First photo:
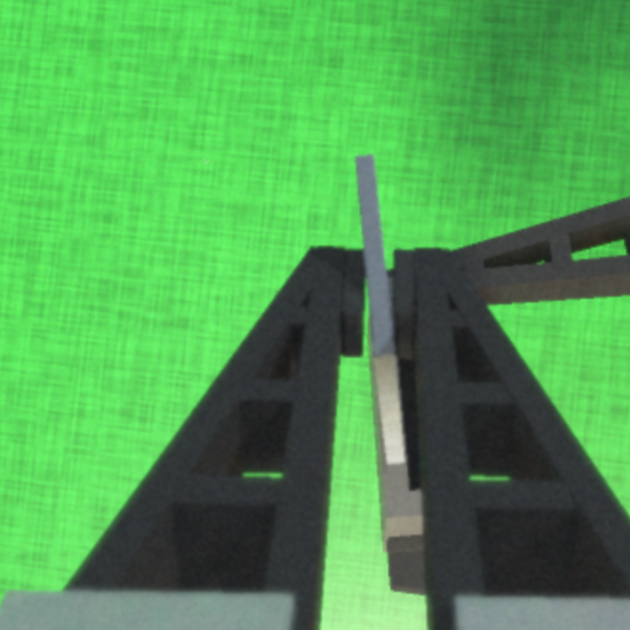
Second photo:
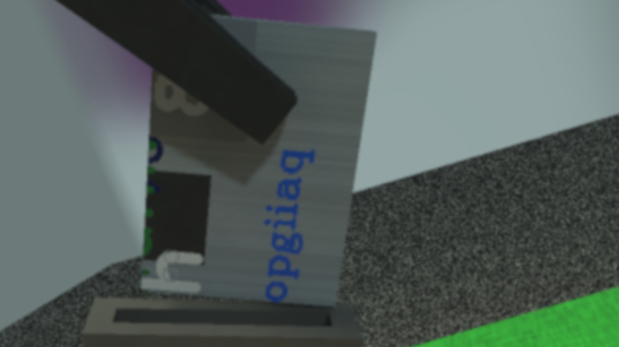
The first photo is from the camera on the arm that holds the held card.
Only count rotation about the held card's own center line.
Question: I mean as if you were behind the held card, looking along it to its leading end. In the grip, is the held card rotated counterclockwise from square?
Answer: Yes
